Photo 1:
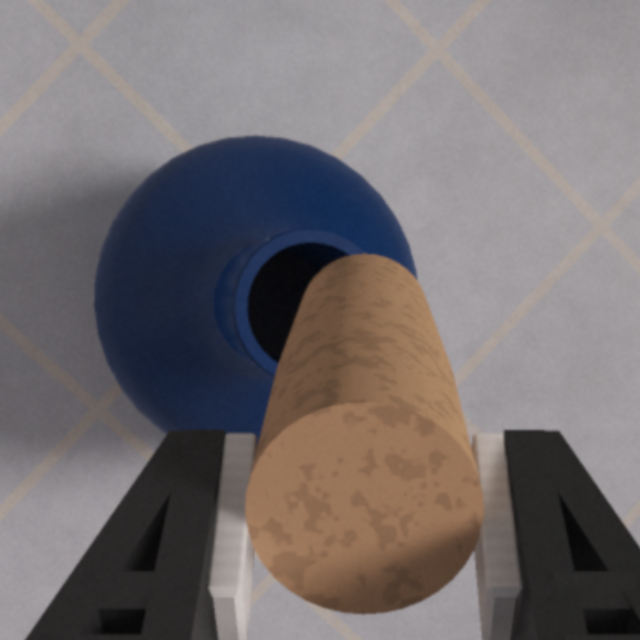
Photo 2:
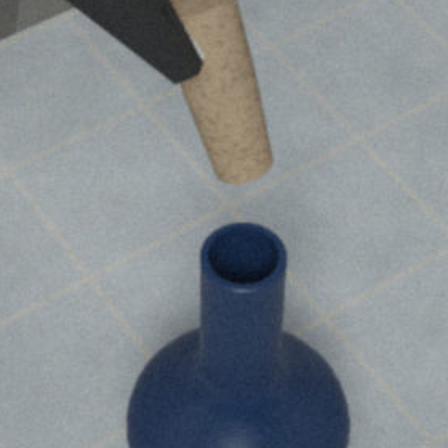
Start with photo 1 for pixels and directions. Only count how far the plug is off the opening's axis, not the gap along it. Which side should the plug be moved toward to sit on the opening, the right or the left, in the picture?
left
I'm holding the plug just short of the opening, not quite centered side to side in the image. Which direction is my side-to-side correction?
Leftward.
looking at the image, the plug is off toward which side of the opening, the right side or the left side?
the right side
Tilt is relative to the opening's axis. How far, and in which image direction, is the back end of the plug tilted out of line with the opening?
10° to the left
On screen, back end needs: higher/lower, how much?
Higher, 17°
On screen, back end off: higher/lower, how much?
Lower, 17°
